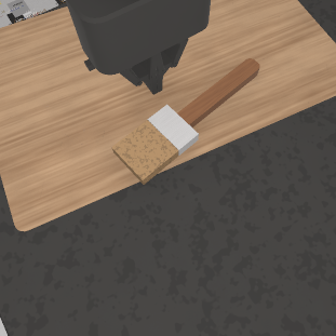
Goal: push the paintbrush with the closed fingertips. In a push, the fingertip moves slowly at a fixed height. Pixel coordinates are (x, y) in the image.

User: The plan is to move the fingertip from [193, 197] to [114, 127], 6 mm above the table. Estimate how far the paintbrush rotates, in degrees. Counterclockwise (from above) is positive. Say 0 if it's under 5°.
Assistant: -39
